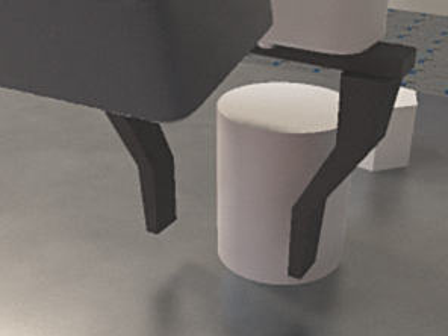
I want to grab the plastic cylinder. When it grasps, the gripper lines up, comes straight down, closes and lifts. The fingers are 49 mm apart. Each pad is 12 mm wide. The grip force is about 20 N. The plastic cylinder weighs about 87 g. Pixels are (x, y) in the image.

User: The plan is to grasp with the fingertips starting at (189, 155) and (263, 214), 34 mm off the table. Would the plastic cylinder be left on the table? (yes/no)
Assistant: yes
